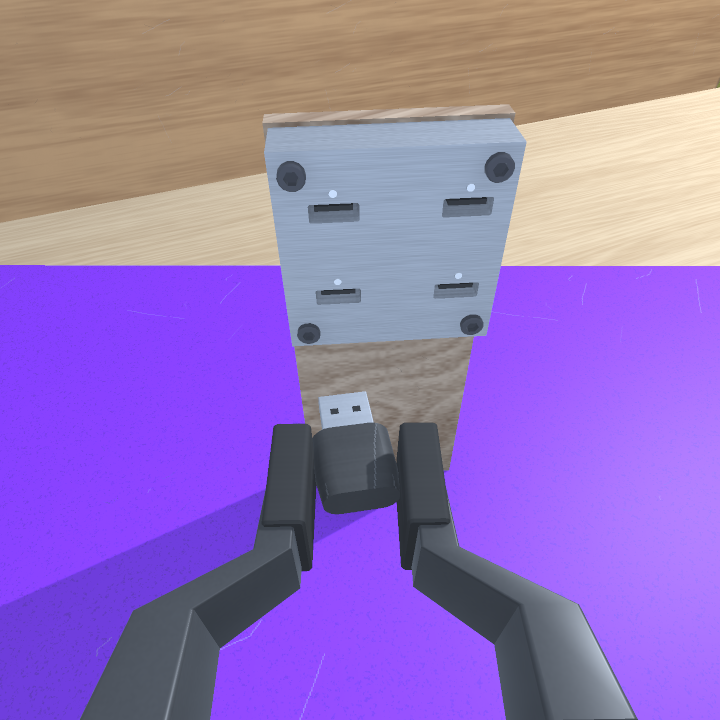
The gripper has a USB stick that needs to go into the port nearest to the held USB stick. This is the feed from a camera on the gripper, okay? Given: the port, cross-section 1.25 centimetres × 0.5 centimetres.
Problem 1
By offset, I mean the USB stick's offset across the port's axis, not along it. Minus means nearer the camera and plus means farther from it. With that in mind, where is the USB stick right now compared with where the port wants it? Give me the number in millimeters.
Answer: +8.6 mm

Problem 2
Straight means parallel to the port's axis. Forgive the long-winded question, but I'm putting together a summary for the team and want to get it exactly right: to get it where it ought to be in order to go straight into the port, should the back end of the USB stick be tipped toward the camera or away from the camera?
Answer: Away

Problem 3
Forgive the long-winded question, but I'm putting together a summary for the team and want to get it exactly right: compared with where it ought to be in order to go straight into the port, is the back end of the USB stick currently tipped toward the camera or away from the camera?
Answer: Toward

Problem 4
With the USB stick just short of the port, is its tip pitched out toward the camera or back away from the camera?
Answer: Back away from the camera

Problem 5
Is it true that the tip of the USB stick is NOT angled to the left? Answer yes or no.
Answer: no
